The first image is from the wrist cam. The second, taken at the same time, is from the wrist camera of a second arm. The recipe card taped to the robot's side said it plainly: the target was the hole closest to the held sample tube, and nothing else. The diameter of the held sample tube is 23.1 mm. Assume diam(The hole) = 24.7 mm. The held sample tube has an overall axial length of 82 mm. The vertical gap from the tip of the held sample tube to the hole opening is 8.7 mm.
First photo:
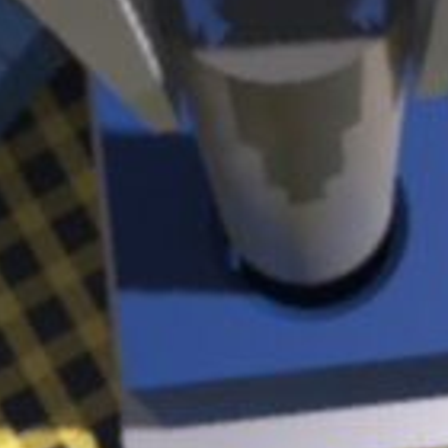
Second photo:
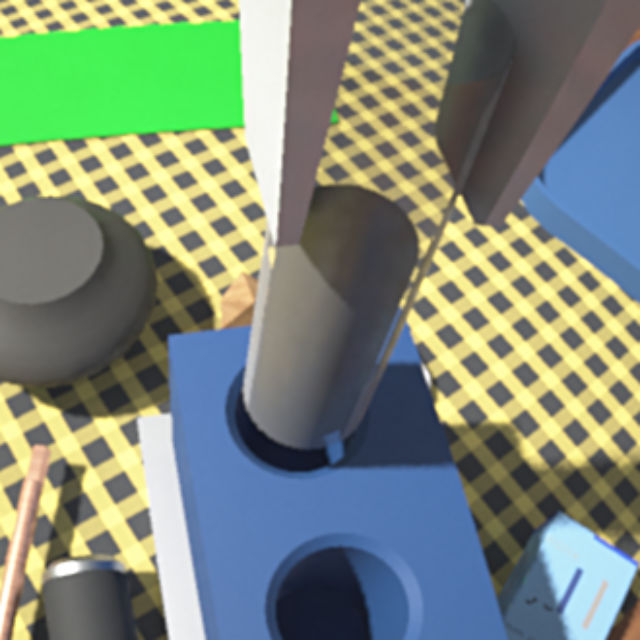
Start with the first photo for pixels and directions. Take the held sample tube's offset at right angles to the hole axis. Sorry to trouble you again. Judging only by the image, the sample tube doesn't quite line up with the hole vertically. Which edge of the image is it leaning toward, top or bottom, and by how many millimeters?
Top, 0.8 mm
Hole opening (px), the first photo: (308, 221)
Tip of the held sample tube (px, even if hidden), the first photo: (305, 200)
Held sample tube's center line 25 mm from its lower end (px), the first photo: (300, 147)
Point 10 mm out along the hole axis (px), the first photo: (306, 204)
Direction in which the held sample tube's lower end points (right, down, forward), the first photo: [0.08, 0.07, 0.99]
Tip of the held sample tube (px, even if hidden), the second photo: (305, 394)
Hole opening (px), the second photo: (298, 410)
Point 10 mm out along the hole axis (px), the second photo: (305, 386)
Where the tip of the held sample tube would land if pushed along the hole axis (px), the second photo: (299, 414)
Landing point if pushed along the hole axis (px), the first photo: (307, 216)
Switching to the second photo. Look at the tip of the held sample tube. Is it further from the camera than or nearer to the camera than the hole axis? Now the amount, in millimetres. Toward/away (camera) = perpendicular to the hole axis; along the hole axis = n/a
Nearer, 0.7 mm
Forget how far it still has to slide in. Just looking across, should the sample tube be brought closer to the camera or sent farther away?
farther away
